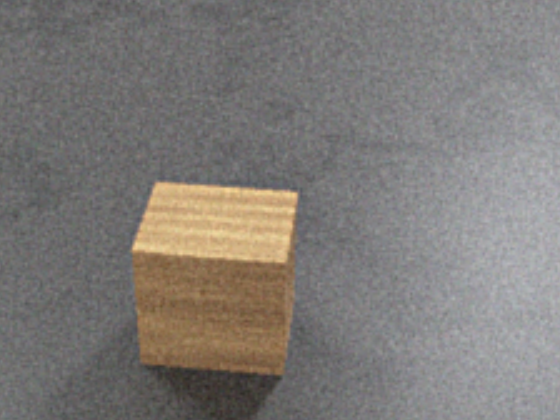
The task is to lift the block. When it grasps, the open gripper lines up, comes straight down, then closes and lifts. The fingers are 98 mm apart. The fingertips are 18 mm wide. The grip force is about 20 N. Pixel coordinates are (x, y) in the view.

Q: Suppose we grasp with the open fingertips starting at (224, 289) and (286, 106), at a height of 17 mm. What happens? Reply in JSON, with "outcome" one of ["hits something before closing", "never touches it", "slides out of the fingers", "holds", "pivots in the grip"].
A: {"outcome": "hits something before closing"}
